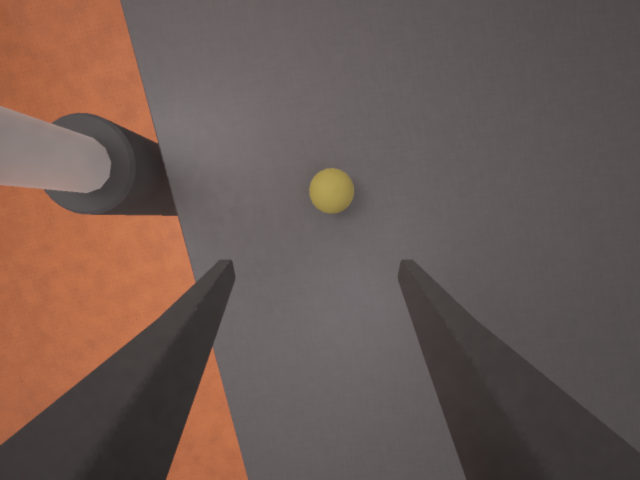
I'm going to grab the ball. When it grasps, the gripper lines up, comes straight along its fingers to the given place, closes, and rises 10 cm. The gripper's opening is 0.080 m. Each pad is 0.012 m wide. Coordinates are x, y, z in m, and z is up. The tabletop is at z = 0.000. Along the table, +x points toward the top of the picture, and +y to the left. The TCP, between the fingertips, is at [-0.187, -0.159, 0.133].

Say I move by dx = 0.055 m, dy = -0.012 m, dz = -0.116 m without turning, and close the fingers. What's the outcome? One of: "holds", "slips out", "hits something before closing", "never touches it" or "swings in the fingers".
holds

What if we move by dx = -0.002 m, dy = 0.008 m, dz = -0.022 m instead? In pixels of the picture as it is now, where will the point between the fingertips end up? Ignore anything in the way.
[302, 264]

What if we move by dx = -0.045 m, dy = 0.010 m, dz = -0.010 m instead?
[298, 346]

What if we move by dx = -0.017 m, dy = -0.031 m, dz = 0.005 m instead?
[381, 305]

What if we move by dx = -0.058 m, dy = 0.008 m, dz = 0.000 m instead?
[301, 382]

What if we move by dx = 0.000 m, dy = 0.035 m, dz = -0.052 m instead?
[265, 253]

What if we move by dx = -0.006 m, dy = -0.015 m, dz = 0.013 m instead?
[352, 286]

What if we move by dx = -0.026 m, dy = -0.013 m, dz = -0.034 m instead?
[337, 299]

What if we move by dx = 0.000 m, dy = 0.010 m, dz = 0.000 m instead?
[296, 268]
